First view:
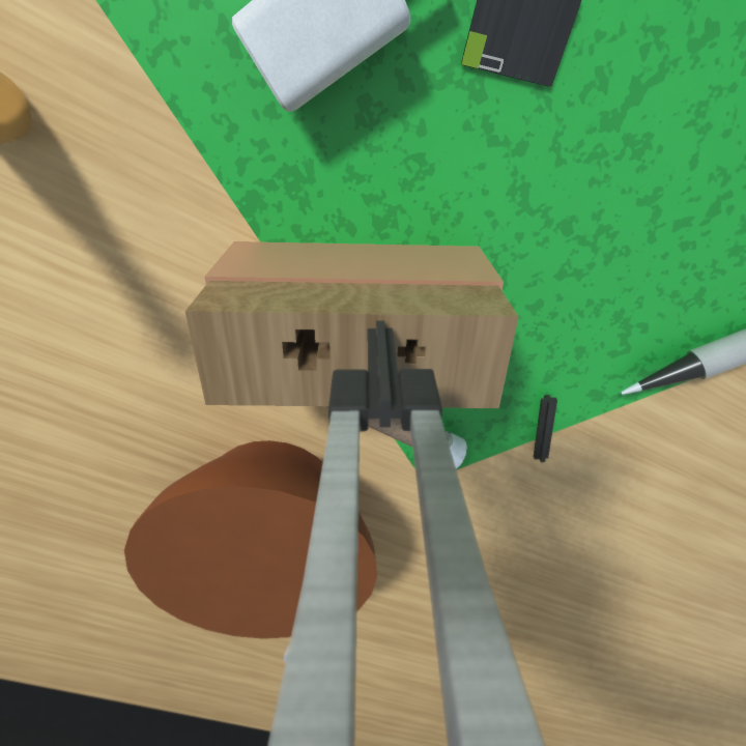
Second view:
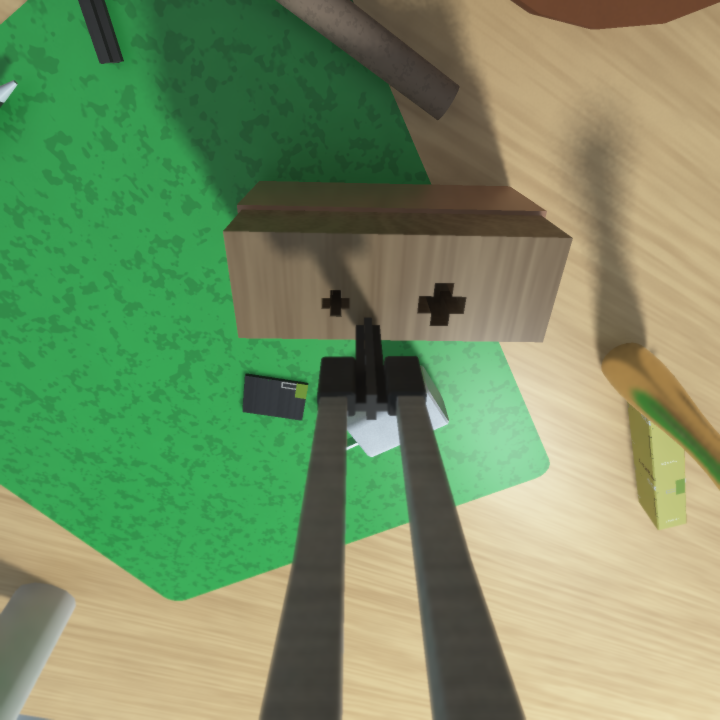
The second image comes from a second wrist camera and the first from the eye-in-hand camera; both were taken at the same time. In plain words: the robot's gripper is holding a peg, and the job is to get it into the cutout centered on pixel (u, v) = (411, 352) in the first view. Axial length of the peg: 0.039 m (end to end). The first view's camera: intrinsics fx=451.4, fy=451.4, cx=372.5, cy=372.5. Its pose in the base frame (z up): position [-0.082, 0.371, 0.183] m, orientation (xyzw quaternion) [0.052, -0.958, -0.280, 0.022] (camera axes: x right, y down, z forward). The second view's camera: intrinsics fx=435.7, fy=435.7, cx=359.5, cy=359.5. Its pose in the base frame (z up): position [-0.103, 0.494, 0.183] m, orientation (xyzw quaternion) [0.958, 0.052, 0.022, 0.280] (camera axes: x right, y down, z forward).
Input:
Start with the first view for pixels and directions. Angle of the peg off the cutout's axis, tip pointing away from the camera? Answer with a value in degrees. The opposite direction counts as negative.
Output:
-1
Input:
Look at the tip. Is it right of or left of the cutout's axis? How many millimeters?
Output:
8.6 mm left
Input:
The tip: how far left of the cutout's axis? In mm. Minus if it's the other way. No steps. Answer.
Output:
8.6
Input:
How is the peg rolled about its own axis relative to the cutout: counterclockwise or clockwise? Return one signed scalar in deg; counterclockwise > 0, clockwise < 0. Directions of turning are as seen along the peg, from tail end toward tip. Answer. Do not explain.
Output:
1
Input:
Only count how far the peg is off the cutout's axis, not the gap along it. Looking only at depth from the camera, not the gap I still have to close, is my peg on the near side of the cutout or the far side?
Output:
It's on the near side.
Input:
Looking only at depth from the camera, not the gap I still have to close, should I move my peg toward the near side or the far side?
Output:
Toward the far side.
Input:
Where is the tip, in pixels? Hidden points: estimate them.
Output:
(380, 331)
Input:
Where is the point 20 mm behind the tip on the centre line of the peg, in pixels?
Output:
(382, 368)
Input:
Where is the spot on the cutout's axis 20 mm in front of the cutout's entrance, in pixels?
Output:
(417, 389)
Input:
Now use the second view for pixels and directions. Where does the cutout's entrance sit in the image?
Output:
(335, 303)
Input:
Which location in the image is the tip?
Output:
(367, 328)
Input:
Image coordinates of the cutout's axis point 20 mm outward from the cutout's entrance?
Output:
(332, 336)
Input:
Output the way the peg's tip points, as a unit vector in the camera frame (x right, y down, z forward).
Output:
[-0.01, -0.53, 0.85]
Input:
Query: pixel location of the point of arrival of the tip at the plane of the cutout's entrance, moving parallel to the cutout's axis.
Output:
(367, 326)
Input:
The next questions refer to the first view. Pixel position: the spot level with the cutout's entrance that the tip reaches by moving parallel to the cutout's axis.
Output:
(379, 329)
